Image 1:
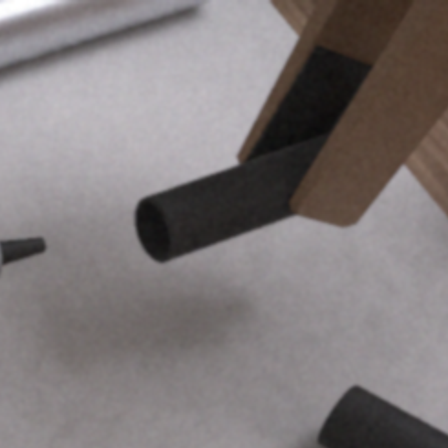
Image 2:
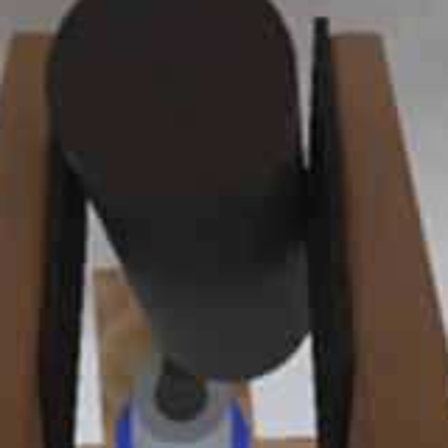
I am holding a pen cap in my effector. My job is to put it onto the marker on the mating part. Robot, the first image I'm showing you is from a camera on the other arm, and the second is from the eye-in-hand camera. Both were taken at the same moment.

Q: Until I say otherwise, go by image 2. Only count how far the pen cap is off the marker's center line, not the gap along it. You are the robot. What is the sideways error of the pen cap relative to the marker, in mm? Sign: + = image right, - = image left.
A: +4.3 mm

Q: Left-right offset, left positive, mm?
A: -4.3 mm

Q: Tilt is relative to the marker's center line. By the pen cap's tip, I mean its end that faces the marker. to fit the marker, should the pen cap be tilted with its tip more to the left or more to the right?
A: left

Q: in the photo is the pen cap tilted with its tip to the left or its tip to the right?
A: right

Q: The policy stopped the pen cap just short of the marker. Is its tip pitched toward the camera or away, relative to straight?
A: Its tip is pitched away from the camera.

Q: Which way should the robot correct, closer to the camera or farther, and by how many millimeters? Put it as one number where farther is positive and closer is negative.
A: +1.0 mm

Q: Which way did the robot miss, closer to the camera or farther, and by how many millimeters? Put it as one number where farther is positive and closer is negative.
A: -1.0 mm

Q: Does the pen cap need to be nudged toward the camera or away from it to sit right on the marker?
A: Away from it
